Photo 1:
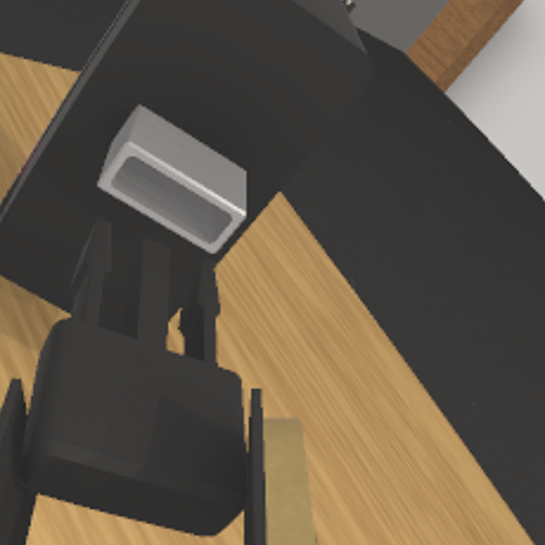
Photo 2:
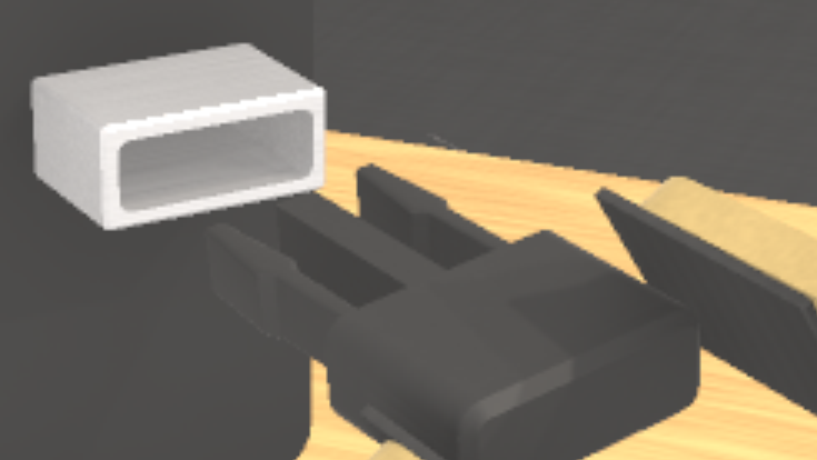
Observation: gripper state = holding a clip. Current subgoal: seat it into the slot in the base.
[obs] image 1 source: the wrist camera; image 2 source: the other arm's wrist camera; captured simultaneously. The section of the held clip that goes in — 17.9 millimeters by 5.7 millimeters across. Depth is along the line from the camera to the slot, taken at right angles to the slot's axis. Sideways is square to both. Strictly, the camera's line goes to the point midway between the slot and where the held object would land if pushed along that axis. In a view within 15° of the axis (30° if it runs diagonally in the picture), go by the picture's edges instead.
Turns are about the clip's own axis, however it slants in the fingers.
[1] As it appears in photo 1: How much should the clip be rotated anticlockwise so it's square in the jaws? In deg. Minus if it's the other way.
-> 26
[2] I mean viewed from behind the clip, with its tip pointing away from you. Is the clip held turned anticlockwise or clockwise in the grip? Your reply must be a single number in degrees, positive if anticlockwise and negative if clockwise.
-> -26
